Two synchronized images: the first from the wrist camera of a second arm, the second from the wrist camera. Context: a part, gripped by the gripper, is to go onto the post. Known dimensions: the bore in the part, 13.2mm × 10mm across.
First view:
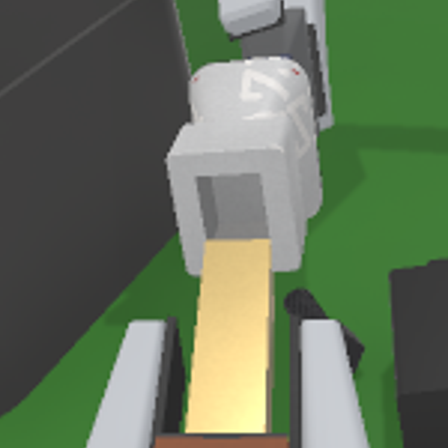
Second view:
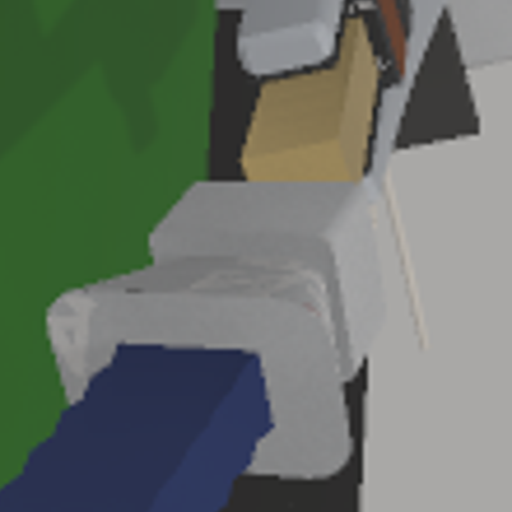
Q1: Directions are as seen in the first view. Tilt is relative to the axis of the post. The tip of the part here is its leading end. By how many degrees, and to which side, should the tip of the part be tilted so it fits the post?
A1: 6° to the right
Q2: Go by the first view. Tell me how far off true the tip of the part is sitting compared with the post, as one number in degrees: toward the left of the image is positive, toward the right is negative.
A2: 6°
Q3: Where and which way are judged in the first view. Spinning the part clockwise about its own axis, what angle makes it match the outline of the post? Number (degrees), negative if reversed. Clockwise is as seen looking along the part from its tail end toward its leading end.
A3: -6
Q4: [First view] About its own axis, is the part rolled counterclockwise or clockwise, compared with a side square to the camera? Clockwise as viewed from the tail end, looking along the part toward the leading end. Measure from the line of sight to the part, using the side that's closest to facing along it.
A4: clockwise
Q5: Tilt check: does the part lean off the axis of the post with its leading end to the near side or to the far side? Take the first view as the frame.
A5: near side
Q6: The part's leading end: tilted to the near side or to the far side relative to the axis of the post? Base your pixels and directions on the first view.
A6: near side
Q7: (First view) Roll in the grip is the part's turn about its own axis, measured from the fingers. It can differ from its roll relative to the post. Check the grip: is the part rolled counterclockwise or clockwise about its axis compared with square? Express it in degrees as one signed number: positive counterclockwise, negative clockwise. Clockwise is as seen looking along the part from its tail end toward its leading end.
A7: 12
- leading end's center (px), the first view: (233, 213)
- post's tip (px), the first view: (240, 272)
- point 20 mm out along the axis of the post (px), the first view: (246, 186)
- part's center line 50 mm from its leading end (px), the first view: (271, 100)
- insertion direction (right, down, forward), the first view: [0.03, 0.51, -0.86]
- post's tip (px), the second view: (299, 181)
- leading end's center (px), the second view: (289, 251)
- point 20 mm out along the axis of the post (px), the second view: (278, 272)
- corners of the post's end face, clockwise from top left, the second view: (240, 159), (337, 139), (357, 203), (262, 222)
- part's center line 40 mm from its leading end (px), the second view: (143, 457)
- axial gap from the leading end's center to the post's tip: 13.3 mm
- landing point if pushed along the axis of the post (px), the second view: (303, 193)
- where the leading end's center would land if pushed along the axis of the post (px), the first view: (229, 272)
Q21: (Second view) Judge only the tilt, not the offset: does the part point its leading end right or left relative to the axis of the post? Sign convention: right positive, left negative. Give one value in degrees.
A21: 13
